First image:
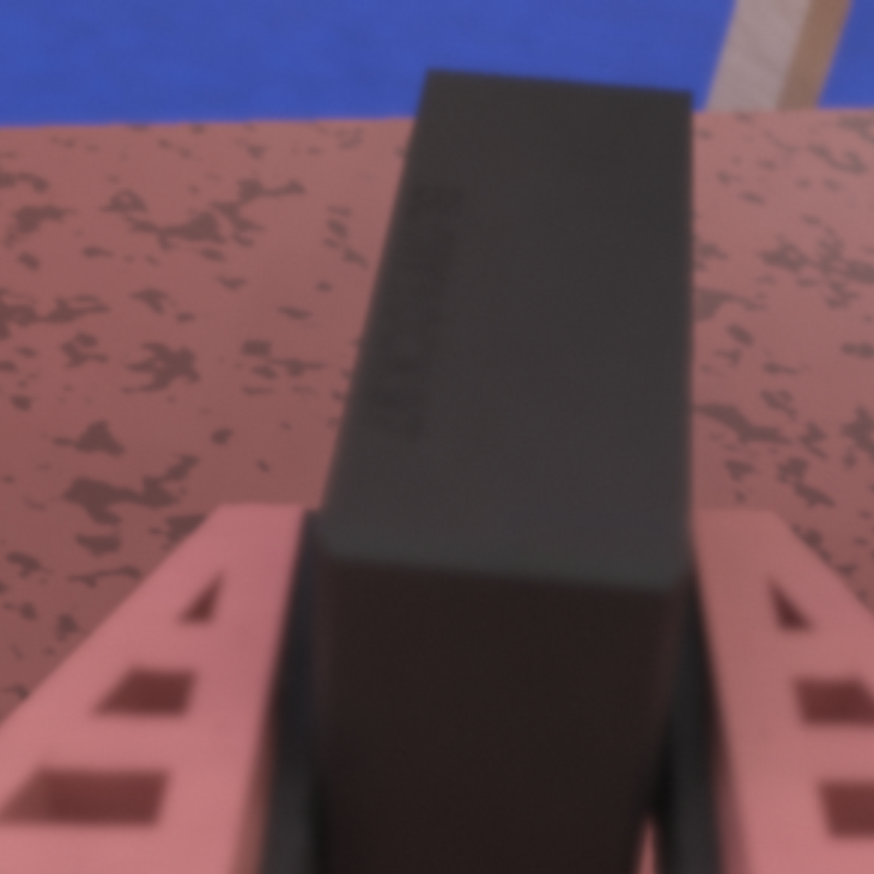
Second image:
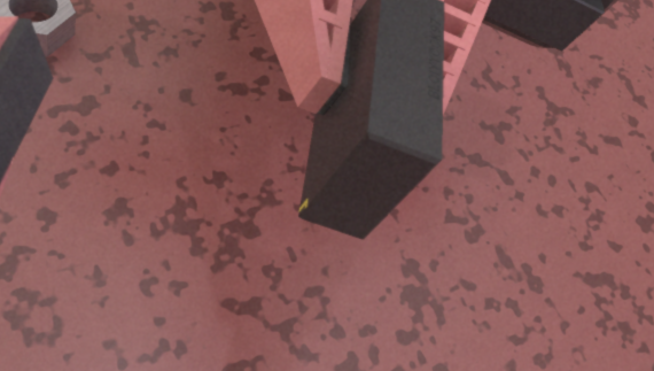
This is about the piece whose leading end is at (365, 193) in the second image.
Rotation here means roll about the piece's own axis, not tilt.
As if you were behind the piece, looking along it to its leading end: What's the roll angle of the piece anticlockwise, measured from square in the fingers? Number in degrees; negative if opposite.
-3
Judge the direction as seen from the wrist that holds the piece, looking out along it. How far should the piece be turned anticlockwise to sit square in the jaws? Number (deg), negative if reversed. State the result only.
3
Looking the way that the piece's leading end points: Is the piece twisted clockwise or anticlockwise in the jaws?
Clockwise
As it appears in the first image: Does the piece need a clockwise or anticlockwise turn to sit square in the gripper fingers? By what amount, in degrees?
Anticlockwise, 3°
